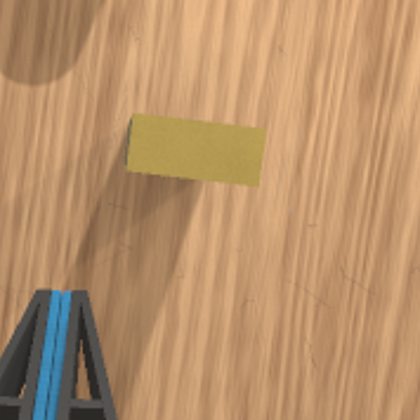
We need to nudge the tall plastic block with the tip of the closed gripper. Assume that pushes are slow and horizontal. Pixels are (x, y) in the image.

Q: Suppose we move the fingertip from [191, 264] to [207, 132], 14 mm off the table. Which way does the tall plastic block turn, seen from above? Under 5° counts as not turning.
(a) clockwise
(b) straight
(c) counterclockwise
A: c
